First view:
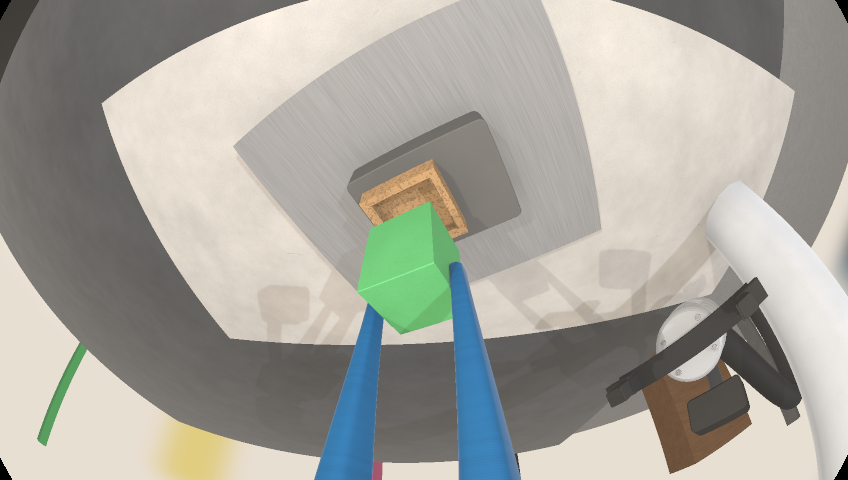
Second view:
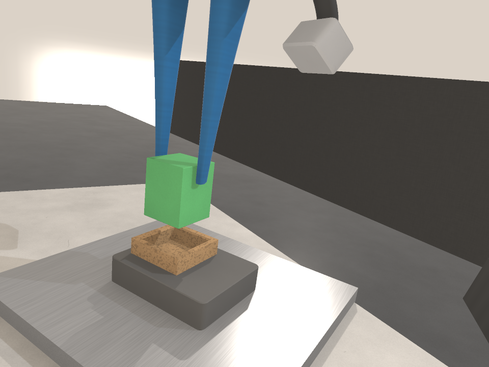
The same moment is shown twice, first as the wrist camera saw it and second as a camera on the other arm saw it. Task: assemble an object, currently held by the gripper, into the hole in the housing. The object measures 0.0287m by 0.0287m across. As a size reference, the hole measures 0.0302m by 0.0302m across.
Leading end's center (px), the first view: [415, 239]
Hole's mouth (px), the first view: [415, 218]
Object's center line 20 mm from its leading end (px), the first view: [415, 271]
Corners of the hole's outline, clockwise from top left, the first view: [371, 207], [429, 180], [456, 229], [403, 251]
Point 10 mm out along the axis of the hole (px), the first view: [415, 230]
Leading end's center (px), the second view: [177, 216]
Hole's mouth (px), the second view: [176, 238]
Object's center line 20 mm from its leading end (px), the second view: [179, 186]
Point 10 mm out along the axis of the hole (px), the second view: [177, 224]
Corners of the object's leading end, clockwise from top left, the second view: [143, 215], [176, 205], [209, 217], [178, 229]
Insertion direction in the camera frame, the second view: [-0.12, 0.96, 0.27]
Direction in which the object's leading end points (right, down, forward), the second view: [-0.12, 0.96, 0.27]
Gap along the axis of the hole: 15.6 mm
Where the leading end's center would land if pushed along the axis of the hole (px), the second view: [175, 238]
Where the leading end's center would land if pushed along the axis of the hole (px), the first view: [415, 219]
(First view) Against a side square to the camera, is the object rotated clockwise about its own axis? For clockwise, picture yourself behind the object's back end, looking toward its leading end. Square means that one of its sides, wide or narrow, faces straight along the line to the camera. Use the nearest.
No
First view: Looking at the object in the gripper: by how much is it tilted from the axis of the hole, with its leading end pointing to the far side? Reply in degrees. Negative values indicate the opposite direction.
0
